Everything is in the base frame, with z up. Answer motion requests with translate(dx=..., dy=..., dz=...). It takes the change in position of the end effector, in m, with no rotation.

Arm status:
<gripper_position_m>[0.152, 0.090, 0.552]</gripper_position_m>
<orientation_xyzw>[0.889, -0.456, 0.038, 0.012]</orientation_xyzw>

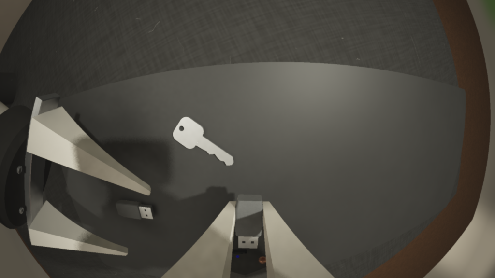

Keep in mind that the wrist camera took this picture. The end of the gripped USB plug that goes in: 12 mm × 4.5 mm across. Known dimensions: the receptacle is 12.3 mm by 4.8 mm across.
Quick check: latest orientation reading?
[0.889, -0.456, 0.038, 0.012]
